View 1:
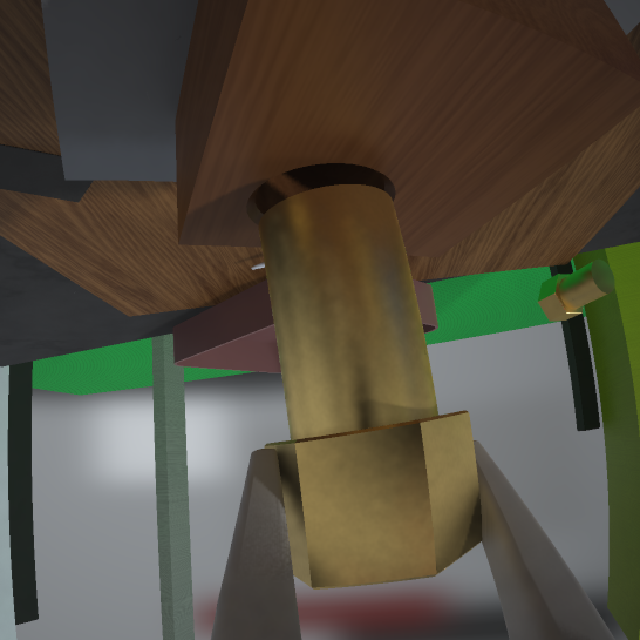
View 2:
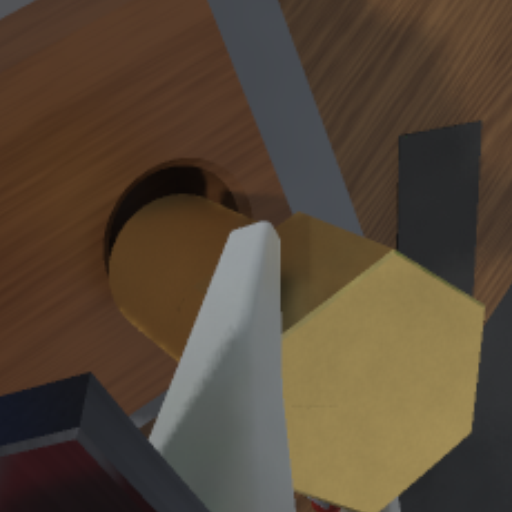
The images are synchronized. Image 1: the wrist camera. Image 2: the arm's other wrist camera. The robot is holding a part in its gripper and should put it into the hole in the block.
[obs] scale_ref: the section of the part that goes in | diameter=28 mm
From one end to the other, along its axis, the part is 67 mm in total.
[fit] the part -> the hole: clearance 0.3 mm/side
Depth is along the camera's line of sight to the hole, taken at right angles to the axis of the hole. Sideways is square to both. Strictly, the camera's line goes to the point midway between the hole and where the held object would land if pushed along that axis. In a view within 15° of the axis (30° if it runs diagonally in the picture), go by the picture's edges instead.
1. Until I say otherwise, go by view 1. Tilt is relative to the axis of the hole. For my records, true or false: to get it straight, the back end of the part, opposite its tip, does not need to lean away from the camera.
True

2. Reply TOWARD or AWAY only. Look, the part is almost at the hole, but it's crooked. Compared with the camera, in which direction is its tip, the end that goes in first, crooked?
TOWARD

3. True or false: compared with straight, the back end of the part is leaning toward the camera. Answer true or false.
false

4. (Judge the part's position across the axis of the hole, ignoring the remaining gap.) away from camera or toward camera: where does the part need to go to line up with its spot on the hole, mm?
away from camera, 5 mm

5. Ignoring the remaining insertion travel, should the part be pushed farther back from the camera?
Yes.

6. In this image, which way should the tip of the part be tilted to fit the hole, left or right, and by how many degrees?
Right, 4 degrees
